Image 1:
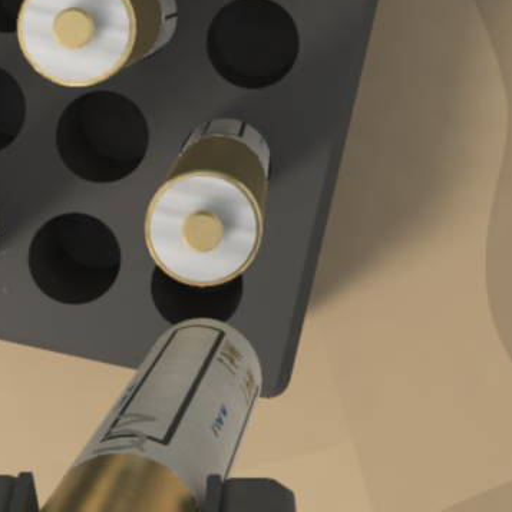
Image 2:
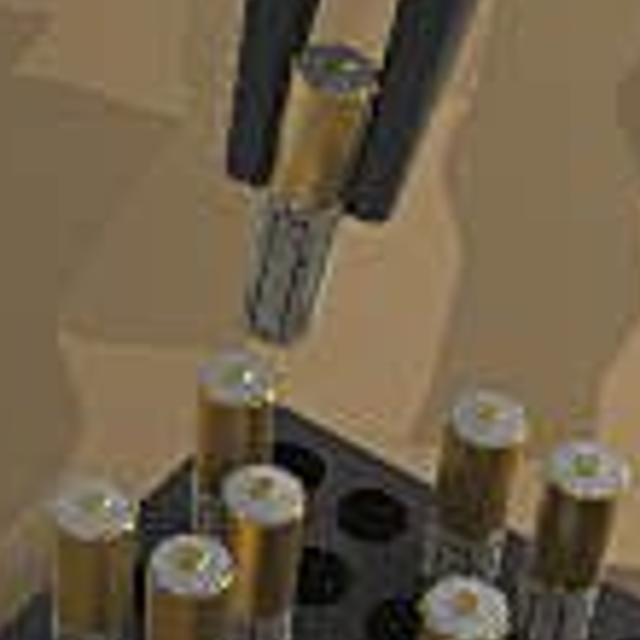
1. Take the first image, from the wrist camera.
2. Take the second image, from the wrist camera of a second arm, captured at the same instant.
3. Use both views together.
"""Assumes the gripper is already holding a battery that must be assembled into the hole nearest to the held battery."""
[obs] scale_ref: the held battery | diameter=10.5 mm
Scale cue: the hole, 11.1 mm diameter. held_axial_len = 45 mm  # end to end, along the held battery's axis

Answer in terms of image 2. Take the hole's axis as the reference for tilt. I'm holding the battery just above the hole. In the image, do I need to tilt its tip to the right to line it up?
Yes
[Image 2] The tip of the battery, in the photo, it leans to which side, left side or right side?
left
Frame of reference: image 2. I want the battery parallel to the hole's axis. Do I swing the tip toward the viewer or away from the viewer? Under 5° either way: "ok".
ok
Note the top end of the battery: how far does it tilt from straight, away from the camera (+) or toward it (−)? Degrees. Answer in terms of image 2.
-3°
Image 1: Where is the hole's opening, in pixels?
[197, 286]
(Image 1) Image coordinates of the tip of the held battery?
[204, 374]
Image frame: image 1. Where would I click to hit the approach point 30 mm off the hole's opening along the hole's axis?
[164, 394]
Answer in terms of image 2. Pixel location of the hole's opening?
[287, 468]
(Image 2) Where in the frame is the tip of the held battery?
[276, 322]
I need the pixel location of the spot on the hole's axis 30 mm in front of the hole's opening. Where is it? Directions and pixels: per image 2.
[302, 316]
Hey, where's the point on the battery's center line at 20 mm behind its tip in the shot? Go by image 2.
[302, 214]
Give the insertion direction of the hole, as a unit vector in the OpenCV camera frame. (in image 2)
[-0.07, 0.72, 0.69]
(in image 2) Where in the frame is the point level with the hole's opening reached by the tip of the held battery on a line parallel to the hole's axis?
[263, 466]
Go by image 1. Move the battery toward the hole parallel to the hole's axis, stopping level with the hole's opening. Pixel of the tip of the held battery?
[225, 277]
